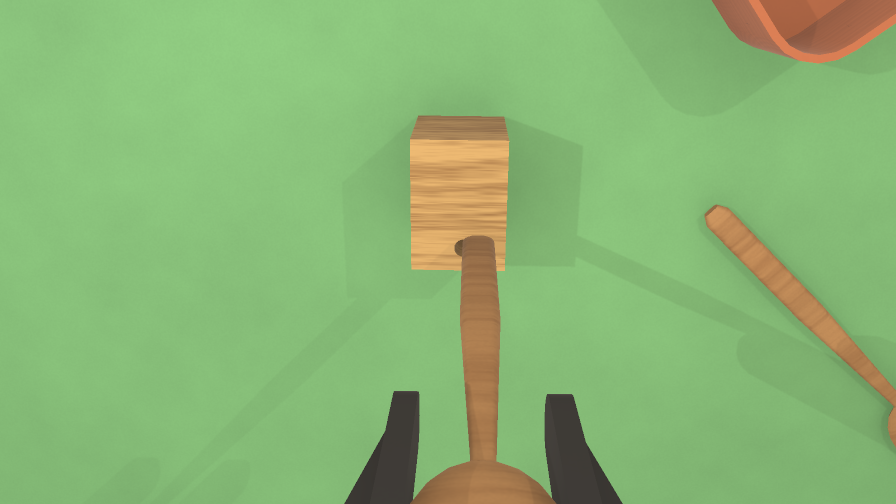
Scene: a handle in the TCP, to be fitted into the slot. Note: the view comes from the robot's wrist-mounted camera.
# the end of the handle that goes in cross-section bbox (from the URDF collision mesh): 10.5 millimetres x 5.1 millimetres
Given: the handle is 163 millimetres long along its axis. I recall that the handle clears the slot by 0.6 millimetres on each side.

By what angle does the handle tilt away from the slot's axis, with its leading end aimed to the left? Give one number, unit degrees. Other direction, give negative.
0
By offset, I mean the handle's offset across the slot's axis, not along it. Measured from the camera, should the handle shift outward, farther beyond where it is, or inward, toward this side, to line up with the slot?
Outward
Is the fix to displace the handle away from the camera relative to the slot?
Yes
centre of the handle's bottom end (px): [478, 239]
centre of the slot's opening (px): [471, 248]
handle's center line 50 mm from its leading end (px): [479, 302]
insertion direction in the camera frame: [0.02, -0.35, 0.94]
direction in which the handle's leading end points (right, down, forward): [0.02, -0.35, 0.94]
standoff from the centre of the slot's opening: 3.6 mm
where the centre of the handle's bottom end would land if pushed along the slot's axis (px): [478, 236]
